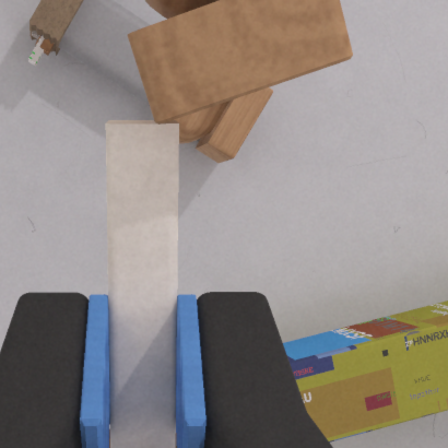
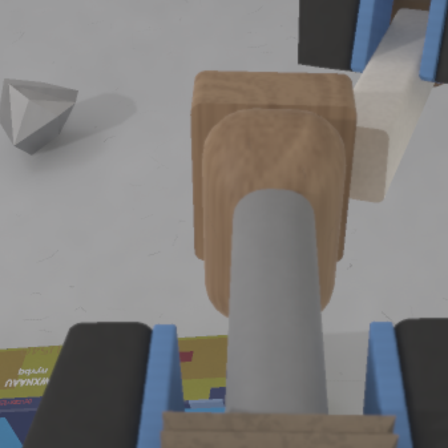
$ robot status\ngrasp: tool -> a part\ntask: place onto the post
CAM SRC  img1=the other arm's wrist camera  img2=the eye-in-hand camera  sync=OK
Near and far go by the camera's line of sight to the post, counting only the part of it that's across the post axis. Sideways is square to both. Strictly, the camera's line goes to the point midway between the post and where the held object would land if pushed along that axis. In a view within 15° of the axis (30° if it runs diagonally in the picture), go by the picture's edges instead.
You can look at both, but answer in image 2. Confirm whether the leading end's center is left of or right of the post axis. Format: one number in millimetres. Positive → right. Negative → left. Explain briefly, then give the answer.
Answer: Leading end at (270, 152), post at (357, 164)
Gap along the axis ≈ 3.1 mm
Pushed straight on, it lands at (278, 141)
Its miss has a component of 80.6 px left
Scale that way ≈ 7.58 px/mm
Offset = 80.6 / 7.58 = 10.6 mm
Final answer: -10.6
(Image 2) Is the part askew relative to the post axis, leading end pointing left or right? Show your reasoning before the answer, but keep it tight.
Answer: Leading end at (270, 152)
50 mm back along its center line: (274, 431)
If it were straight, that would be at (106, 408)
The difference has a component of 156.7 px right
At about 10.78 px/mm, that's 156.7 / 10.78 = 14.5 mm
Its rear end leans asin(14.5 / 50) = 17° that way, so its leading end points left
Final answer: Left
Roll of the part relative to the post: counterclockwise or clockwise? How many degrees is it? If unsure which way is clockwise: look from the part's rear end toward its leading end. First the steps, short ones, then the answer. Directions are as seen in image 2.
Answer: Across its leading end, its midline runs from (196, 150) to (345, 154)
Matched to the post, that would run from (196, 153) to (345, 151)
So it's rolled about 2° clockwise
Final answer: Clockwise, 2°
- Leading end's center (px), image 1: (244, 92)
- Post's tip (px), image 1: (142, 121)
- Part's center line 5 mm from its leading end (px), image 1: (231, 45)
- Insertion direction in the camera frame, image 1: [0.00, 0.96, 0.29]
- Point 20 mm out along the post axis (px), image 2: (315, 248)
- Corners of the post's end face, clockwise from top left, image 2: (330, 122), (389, 130), (383, 204), (328, 195)
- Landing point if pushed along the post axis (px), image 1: (243, 122)
